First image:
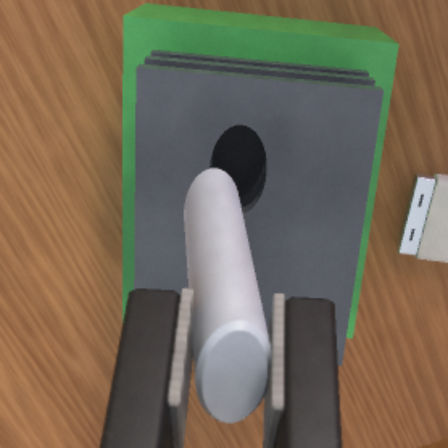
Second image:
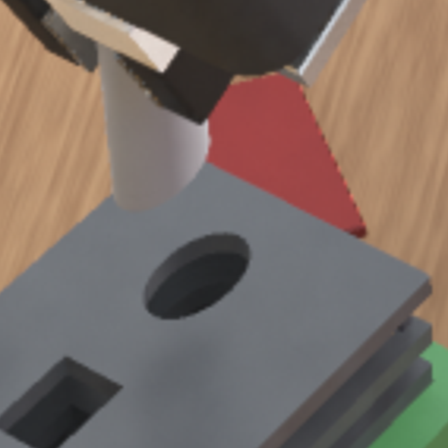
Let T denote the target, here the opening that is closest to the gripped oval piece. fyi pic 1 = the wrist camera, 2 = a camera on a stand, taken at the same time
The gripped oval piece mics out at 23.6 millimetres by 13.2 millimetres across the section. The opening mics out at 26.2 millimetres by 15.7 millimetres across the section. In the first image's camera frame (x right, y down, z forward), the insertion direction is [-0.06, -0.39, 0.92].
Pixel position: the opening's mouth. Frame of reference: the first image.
(238, 171)
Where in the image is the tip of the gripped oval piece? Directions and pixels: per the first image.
(211, 210)
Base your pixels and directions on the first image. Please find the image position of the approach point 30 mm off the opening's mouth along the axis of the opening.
(235, 211)
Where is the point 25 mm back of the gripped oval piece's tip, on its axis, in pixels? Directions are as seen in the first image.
(220, 272)
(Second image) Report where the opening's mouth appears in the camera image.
(197, 275)
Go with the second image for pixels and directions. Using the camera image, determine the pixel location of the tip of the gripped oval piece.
(161, 169)
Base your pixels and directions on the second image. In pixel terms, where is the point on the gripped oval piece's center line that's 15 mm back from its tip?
(157, 124)
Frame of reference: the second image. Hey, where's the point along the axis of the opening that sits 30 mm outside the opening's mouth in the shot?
(188, 165)
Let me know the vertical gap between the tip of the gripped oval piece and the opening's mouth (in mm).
27.0
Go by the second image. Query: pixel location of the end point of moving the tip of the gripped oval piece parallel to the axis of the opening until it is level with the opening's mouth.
(170, 267)
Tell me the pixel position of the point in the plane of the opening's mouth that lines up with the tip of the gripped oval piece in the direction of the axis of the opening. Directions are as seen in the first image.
(217, 174)
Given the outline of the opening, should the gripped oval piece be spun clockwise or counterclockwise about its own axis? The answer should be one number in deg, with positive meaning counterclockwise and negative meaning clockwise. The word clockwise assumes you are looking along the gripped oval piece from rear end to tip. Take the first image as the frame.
0
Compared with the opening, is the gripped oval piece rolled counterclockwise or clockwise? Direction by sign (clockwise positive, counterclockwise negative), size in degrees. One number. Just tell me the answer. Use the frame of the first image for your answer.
0
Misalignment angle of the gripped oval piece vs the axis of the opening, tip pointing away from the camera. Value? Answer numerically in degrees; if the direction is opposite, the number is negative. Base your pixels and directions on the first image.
-8
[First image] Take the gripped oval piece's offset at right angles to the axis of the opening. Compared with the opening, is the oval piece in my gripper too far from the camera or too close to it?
It's too far from the camera.
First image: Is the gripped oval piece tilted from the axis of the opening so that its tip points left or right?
left
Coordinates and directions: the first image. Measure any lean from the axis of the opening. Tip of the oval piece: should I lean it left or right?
Right.
